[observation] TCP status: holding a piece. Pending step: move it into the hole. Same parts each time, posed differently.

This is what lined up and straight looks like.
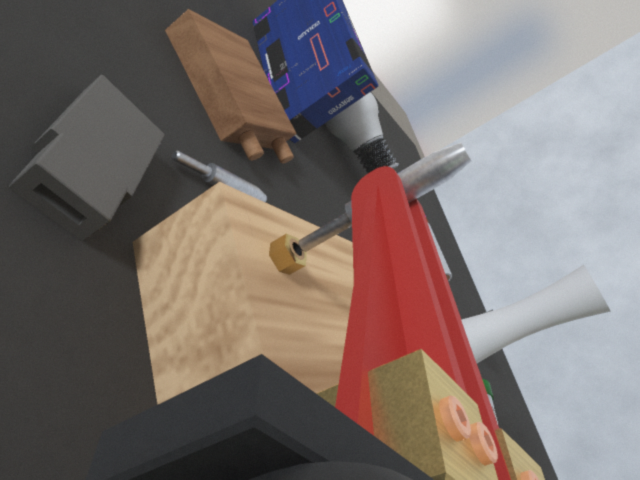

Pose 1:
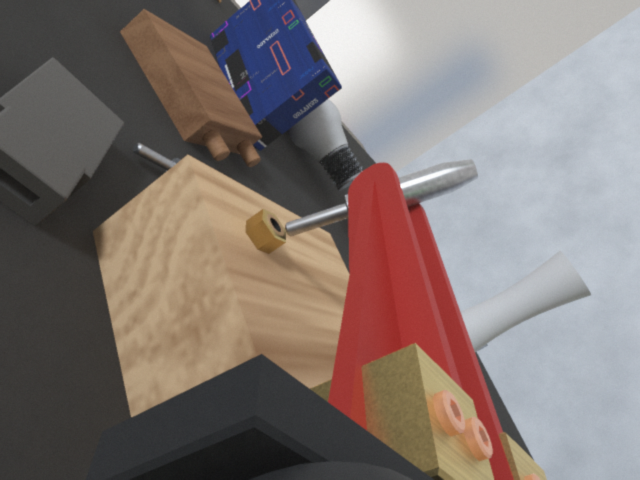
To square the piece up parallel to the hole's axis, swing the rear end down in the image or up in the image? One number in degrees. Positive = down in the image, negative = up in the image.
-16.3
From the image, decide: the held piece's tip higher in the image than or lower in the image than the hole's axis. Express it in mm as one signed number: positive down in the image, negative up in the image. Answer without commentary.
3
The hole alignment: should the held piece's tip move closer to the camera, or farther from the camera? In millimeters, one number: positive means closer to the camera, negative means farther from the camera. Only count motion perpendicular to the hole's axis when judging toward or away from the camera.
2
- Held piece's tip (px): (286, 230)

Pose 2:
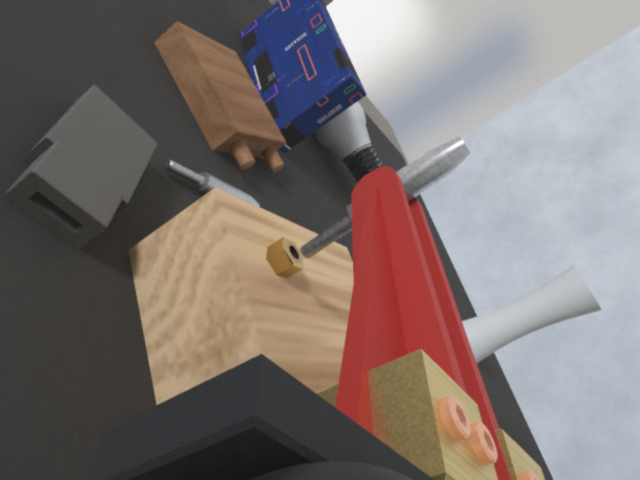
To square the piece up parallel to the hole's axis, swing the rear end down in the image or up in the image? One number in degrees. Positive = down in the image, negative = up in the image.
2.6
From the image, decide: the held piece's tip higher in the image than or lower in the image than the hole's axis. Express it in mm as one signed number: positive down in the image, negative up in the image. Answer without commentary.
2
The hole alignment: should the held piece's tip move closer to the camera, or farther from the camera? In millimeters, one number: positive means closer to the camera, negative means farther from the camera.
-3
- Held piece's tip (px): (303, 253)

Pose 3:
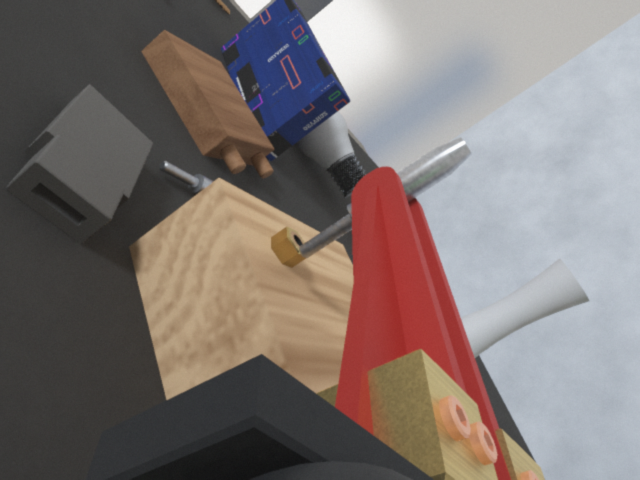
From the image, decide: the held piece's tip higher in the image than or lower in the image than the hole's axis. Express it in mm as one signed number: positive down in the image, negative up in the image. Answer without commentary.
3
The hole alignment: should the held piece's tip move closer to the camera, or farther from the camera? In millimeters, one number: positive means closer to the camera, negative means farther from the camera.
-6
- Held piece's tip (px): (301, 253)

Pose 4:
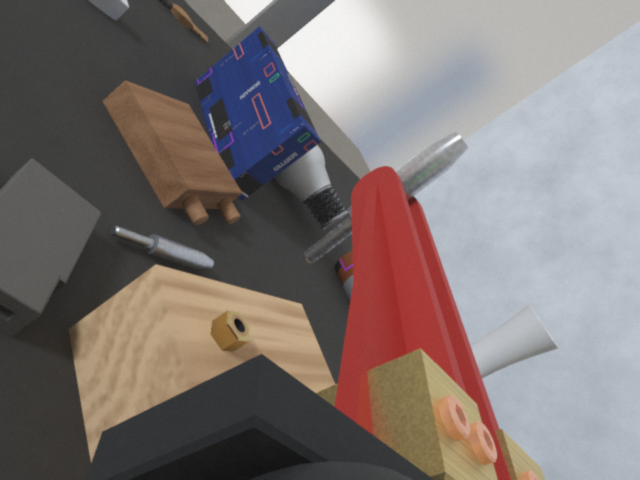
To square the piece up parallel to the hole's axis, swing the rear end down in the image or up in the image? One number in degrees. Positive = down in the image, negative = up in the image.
3.6
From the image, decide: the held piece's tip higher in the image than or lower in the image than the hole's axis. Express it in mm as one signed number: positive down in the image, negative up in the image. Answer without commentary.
-5
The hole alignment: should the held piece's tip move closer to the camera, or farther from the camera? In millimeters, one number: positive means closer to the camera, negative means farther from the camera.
5
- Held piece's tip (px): (307, 258)

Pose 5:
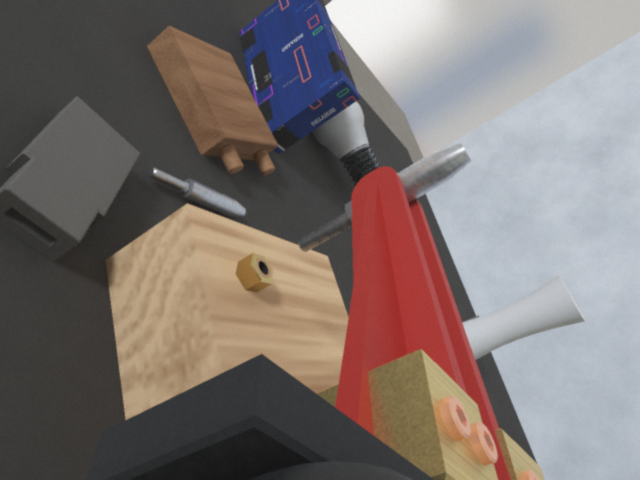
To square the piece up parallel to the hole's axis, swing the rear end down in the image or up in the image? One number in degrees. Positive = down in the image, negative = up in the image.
0.0
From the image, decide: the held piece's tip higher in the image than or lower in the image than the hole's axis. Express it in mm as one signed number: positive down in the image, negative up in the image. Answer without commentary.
0
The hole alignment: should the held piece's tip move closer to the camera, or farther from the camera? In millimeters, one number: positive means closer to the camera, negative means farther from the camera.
0
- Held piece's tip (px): (301, 246)

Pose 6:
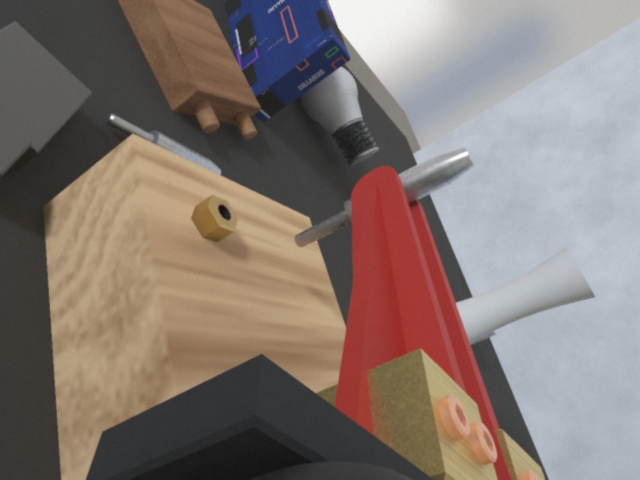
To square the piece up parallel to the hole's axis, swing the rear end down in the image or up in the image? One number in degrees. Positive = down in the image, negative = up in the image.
-3.6
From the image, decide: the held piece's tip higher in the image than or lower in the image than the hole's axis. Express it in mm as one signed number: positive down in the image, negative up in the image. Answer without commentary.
17
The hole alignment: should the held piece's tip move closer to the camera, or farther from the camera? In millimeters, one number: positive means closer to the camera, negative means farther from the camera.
17
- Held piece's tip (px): (297, 242)
